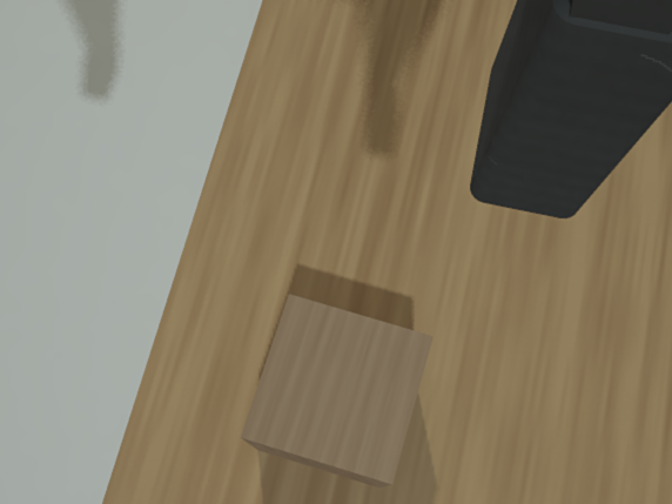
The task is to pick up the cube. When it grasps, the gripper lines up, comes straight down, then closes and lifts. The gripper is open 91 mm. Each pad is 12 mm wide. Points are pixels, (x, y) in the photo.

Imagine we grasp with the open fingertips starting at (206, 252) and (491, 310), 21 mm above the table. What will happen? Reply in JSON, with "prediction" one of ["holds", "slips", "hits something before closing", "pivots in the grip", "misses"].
{"prediction": "misses"}
